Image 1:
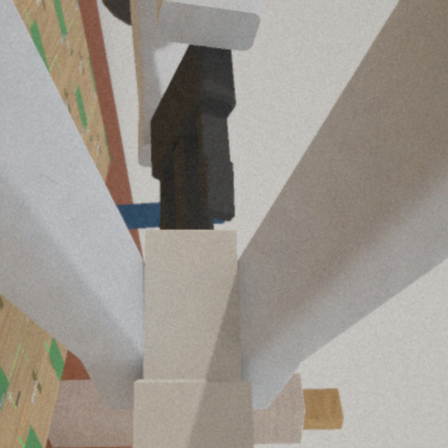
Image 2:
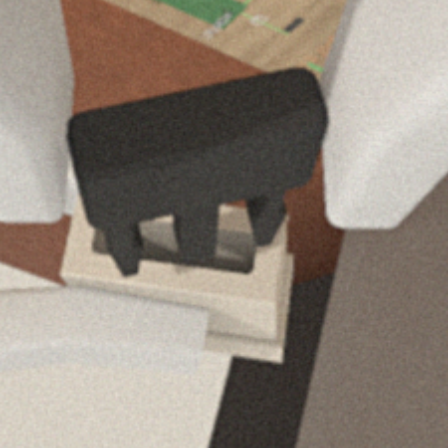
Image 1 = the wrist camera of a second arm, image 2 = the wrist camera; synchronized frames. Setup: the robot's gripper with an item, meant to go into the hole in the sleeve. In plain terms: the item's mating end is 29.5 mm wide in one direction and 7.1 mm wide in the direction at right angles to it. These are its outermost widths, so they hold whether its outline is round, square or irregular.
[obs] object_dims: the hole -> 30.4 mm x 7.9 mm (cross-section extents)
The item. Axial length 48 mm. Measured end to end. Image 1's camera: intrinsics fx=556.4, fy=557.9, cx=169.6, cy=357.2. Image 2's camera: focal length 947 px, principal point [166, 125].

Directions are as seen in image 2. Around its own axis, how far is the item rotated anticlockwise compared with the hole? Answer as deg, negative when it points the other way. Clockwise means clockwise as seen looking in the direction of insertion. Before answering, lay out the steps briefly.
Across its leading end, its midline runs from [118, 259] to [267, 225]
Matched to the hole, that would run from [118, 230] to [269, 254]
So it's rolled about 23° anticlockwise
Answer: 23
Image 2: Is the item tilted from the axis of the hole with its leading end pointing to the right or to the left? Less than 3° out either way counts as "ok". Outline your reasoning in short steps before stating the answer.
Leading end at [193, 242]
30 mm back along its center line: [195, 175]
If it were straight, that would be at [178, 178]
The difference has a component of 18.1 px to the right
At about 6.92 px/mm, that's 18.1 / 6.92 = 2.6 mm
Its rear end leans asin(2.6 / 30) = 5° that way, so its leading end points to the left
Answer: Left
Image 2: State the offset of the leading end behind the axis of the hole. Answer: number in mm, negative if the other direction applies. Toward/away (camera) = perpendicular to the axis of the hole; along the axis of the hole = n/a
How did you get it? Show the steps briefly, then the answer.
Image 2: leading end at [193, 242], hole at [173, 243]
Image 1: leading end at [195, 242], hole at [187, 271]
Let g be the gap along the axis, d the offset away from image 2's camera, and s the offset to the right in image 2
s ≈ 3.4 mm
In image 2 it looks -0.8 mm out along the axis: 0.32 g + 0.95 d - 0.03 s = -0.8
In image 1 it looks 6.8 mm out along the axis: 0.91 g + 0.18 d - 0.36 s = 6.8
Solving: g = 9.6 mm, d = -4.0 mm
Answer: -4.0
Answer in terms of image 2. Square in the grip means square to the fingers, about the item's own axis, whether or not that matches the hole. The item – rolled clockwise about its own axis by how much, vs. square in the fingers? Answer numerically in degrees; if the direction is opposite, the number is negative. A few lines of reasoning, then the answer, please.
Across its leading end, its midline runs from [118, 259] to [267, 225]
Square in the fingers, that would run from [116, 241] to [270, 242]
So it's rolled about 14° anticlockwise
Answer: -14
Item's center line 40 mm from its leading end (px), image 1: [188, 109]
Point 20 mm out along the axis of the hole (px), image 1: [186, 192]
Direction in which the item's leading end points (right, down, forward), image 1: [0.03, 0.94, -0.34]
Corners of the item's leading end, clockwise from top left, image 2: [114, 239], [262, 206], [273, 244], [122, 278]
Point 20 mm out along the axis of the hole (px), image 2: [162, 206]
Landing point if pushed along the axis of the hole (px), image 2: [197, 258]
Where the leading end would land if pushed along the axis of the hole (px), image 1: [196, 280]
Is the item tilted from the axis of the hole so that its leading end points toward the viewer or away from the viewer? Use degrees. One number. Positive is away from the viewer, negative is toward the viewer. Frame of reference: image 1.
-5
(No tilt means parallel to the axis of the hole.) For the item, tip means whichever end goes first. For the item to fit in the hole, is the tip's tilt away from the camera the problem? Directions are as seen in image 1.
No
